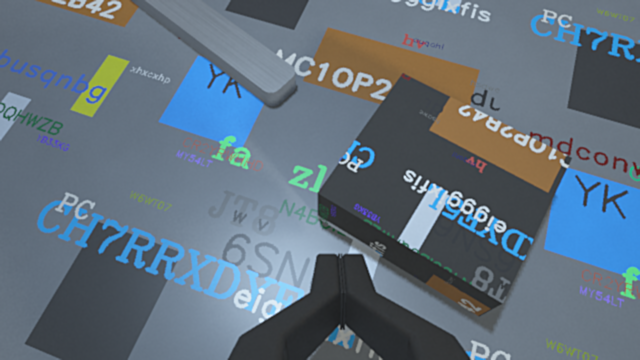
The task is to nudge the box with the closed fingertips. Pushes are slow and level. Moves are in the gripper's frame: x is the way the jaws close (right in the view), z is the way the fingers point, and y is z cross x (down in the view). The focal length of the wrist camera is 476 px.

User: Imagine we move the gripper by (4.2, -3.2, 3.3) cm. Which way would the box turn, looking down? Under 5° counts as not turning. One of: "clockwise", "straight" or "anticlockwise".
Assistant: clockwise

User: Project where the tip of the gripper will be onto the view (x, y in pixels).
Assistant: (445, 155)
